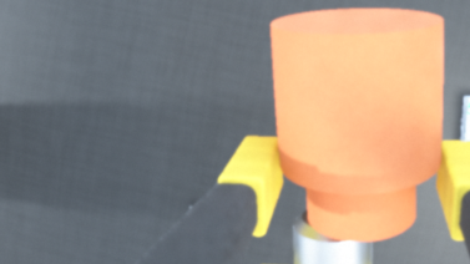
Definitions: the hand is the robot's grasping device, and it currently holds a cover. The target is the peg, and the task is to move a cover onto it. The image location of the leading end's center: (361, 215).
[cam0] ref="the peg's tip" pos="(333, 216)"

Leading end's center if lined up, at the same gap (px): (333, 212)
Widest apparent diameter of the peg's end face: 63 px
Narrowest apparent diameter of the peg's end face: 27 px
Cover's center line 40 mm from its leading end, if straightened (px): (365, 39)
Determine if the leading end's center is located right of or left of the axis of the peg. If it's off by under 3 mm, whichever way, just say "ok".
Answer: Right
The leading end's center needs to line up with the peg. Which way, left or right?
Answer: Left
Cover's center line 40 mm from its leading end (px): (357, 40)
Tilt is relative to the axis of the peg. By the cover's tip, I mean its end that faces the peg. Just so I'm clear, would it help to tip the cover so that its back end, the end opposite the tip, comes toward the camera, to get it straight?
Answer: No
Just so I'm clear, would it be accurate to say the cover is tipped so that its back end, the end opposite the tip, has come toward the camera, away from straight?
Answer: Yes
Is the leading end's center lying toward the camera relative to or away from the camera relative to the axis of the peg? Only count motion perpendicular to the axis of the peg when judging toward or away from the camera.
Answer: Toward
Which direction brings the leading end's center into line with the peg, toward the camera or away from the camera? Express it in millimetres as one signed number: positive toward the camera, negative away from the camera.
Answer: -1.2
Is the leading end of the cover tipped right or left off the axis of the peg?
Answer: Right
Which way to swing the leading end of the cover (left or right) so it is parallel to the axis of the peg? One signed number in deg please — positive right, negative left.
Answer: -3
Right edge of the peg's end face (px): (364, 216)
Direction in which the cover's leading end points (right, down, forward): [0.02, 0.96, 0.29]
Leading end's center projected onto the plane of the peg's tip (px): (361, 219)
